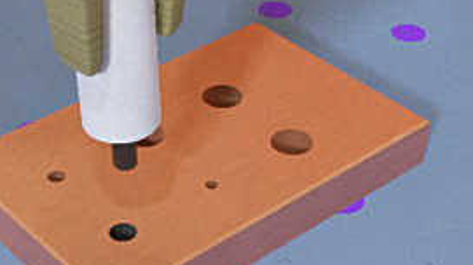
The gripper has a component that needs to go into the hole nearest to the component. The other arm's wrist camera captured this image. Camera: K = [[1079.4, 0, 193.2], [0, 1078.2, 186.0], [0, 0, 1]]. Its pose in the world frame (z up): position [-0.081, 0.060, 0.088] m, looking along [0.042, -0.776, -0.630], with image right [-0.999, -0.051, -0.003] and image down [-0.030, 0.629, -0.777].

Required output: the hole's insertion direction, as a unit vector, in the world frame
[0.00, 0.00, -1.00]
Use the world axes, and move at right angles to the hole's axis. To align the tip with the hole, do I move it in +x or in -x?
+x
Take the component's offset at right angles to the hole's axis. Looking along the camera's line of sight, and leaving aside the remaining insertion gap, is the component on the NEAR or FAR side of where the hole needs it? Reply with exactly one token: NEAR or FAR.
FAR
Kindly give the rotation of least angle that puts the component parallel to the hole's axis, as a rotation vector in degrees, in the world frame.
[2, -1, 0]
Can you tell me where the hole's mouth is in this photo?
x=122, y=232
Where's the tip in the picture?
x=125, y=163
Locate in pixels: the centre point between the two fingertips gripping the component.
x=120, y=46
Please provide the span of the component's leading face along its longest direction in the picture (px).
26 px
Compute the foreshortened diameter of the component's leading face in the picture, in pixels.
16 px
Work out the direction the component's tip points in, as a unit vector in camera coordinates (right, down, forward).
[0.03, 0.76, 0.65]
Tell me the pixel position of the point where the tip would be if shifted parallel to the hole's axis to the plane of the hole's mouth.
x=128, y=220
